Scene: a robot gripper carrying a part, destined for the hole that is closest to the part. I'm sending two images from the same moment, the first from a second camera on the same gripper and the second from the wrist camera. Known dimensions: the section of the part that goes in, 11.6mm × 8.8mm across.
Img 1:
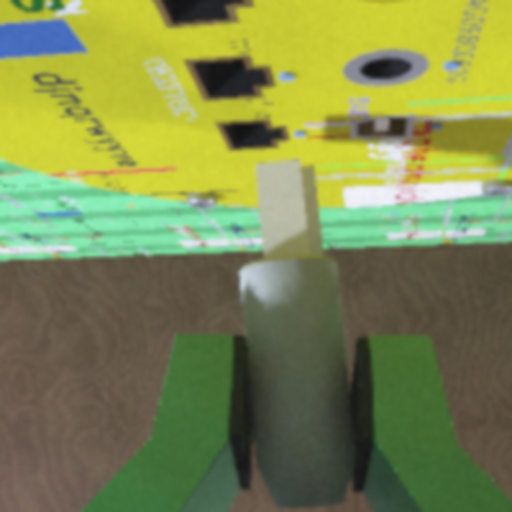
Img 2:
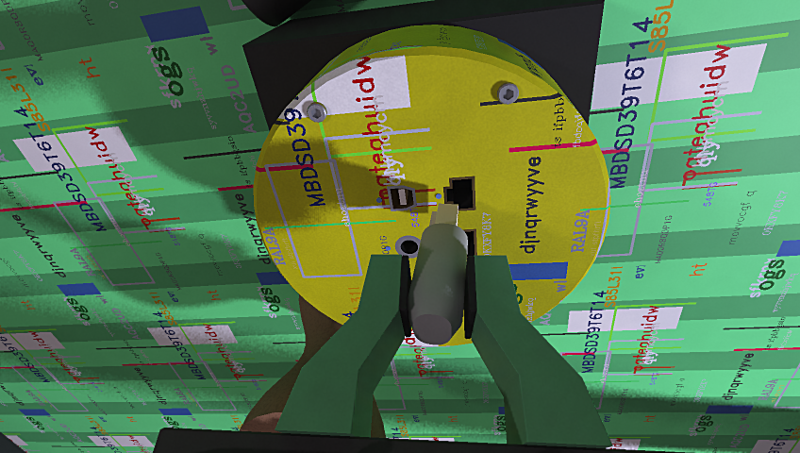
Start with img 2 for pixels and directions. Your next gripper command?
Tilt the part's tail end 5° to the right, pivoting on its leading end. Twist it 4° anticlockwise, as seen from its tail end. Shift the part 5.3 mm to the right and 4.4 mm toward the viewer. Then slide it straight in.

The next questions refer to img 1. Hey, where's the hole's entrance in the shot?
(248, 135)

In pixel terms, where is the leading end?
(278, 172)

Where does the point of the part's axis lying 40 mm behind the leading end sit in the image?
(303, 434)

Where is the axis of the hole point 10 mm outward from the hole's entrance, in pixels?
(248, 194)

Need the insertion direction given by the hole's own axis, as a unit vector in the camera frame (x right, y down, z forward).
[0.00, -0.99, 0.17]

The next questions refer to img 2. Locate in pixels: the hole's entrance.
(462, 194)

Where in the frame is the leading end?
(448, 217)

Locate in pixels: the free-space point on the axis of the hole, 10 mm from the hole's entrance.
(463, 209)

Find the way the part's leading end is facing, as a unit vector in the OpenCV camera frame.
[0.17, -0.57, 0.80]

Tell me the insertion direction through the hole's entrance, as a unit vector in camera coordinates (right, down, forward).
[0.09, -0.57, 0.82]

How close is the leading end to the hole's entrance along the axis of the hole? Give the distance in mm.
7.9 mm

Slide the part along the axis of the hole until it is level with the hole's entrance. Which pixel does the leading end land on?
(448, 205)

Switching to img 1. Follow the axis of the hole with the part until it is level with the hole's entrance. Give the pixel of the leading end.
(278, 124)

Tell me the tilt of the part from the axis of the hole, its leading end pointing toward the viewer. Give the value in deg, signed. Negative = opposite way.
-1
